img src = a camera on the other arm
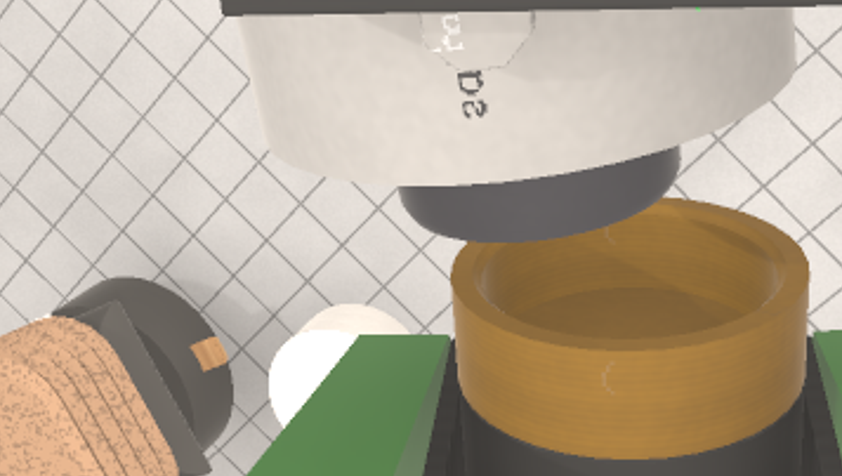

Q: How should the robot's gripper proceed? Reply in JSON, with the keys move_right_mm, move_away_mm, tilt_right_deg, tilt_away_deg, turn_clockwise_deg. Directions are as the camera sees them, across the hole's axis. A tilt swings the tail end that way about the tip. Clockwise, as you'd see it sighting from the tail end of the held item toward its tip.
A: {"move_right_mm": 5.7, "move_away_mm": 5.4, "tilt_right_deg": 5, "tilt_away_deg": 0, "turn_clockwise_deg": 0}
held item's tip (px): (541, 186)
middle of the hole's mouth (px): (627, 264)
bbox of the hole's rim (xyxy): [481, 206, 777, 333]
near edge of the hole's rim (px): (634, 334)
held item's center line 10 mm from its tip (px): (519, 37)
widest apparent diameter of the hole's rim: 296 px
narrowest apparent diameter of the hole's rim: 127 px
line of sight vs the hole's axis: 64 degrees
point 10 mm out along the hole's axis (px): (625, 131)
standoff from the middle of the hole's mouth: 8 mm
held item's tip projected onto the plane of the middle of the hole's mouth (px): (546, 300)
